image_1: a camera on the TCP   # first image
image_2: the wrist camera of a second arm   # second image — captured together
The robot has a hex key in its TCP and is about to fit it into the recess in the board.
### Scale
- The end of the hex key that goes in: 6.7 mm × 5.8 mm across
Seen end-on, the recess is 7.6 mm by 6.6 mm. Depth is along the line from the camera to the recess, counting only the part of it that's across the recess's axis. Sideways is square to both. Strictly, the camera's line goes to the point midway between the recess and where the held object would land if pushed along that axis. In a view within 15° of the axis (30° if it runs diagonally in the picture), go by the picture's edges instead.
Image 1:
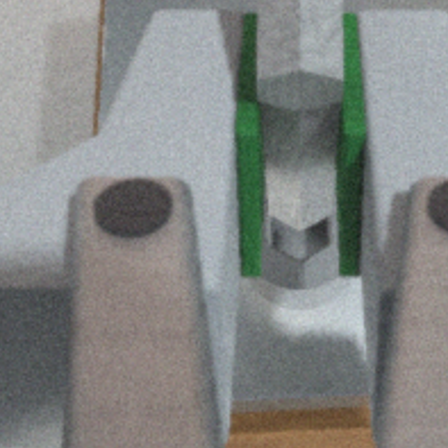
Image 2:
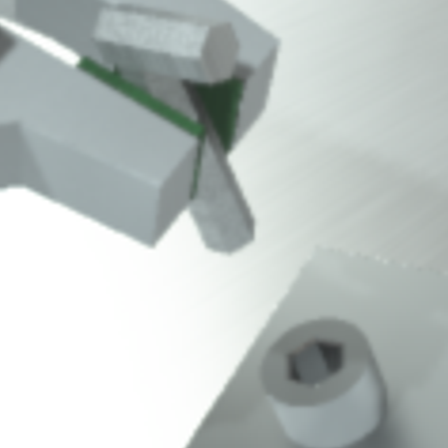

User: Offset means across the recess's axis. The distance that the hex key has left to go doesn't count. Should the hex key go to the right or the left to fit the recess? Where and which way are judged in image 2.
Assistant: It should go to the right.
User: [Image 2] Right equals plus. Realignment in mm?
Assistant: 3 mm
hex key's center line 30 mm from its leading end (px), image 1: (300, 53)
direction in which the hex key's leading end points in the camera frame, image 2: [0.25, 0.66, 0.71]
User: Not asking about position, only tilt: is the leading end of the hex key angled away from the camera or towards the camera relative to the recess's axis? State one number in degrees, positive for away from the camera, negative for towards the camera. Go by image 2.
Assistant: 0
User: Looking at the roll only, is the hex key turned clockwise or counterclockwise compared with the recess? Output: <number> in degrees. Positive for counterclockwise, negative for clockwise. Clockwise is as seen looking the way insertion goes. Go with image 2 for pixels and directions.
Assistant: -3
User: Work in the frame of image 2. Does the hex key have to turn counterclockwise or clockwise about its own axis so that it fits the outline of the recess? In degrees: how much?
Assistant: counterclockwise, 3 degrees
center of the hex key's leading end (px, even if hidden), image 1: (300, 198)
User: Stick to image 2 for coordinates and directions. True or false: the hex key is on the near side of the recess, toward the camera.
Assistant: False
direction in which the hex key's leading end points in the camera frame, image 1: [0.00, 0.50, 0.86]
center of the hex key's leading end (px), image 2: (232, 237)
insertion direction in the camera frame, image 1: [0.00, 0.50, 0.86]
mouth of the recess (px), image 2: (315, 361)
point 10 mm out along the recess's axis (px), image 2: (292, 311)
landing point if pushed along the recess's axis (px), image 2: (286, 353)
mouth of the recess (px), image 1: (299, 226)
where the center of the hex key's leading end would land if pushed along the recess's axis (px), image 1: (300, 264)
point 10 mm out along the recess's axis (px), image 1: (299, 197)
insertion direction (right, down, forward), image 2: [0.25, 0.66, 0.71]
